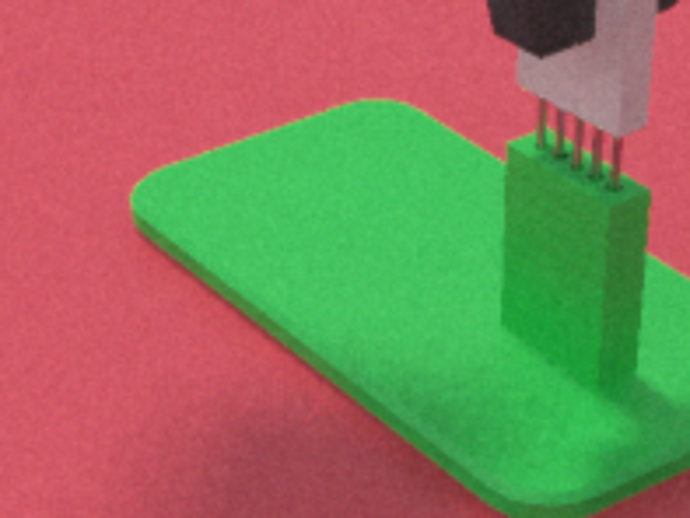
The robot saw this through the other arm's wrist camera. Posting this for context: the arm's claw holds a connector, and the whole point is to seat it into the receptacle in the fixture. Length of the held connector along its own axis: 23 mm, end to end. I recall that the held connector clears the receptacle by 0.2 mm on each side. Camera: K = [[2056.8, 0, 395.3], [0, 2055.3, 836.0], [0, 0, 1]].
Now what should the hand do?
Twist the connector 3° clockwise, as seen from its top. Then guide it straight in.
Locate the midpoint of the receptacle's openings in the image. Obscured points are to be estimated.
(577, 166)
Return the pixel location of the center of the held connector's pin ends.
(577, 164)
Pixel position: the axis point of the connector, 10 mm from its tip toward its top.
(583, 60)
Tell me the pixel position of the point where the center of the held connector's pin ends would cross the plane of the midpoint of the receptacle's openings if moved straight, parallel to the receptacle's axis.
(577, 165)
